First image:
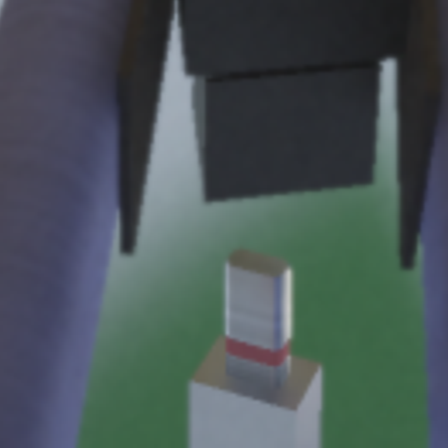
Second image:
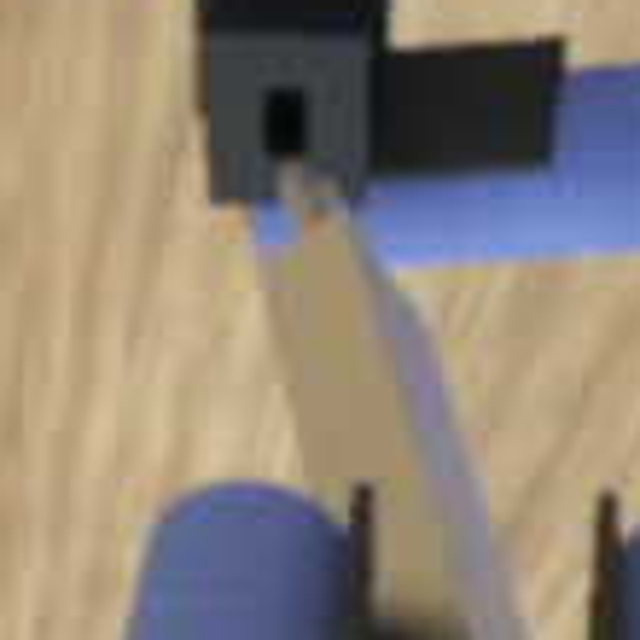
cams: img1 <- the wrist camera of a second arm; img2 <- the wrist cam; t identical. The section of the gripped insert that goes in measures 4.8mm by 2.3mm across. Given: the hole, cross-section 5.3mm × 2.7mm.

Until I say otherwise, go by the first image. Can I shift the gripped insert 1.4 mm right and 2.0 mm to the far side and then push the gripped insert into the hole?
No. Swing the gripped insert's tail end 10° to the far side, pivoting on its tip. Twist it 31° clockwise, as seen from its tail end. Then make that move, and slide it straight in.
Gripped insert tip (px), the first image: [257, 262]
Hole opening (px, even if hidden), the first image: [280, 145]
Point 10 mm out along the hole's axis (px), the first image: [276, 246]
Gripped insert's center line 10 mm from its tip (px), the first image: [256, 376]
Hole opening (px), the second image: [285, 123]
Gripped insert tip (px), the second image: [311, 189]
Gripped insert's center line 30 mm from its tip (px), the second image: [414, 551]
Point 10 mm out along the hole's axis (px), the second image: [279, 219]
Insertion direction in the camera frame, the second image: [-0.08, -0.53, 0.85]
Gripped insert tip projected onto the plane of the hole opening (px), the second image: [315, 100]
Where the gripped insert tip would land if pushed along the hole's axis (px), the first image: [260, 165]
